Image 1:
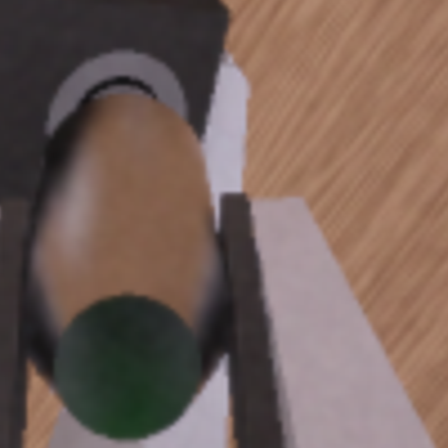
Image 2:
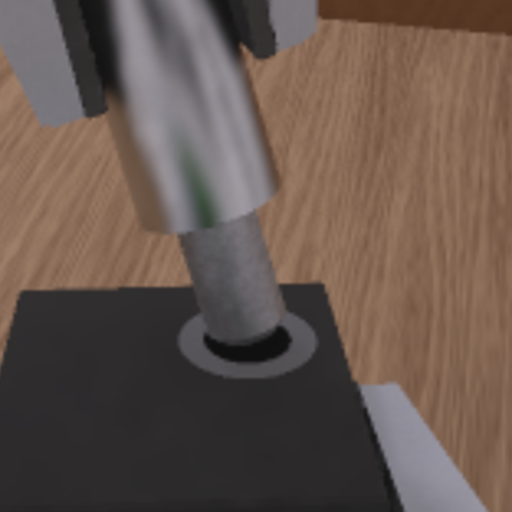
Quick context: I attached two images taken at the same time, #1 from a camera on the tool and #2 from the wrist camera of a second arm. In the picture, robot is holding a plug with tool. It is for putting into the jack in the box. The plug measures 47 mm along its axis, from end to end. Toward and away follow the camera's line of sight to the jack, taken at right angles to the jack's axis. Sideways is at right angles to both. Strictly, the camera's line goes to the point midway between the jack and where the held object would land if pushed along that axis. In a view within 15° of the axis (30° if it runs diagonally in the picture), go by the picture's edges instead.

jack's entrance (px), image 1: (117, 119)
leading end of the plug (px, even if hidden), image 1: (122, 123)
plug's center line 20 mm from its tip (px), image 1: (124, 204)
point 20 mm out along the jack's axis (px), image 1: (177, 228)
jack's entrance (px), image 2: (247, 339)
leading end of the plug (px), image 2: (249, 330)
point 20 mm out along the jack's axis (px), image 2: (246, 150)
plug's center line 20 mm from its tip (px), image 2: (192, 143)
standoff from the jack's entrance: 0.1 cm
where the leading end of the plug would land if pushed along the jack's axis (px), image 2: (249, 339)
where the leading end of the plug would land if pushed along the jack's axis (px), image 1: (119, 119)
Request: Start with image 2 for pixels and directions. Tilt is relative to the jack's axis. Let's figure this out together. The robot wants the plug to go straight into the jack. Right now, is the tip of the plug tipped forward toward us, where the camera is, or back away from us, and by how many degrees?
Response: Forward toward us, 4 degrees.
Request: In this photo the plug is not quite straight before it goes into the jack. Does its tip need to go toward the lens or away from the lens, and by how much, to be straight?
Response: Away from the lens, 4°
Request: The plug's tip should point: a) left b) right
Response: a
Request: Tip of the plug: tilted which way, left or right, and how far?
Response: 16° to the right
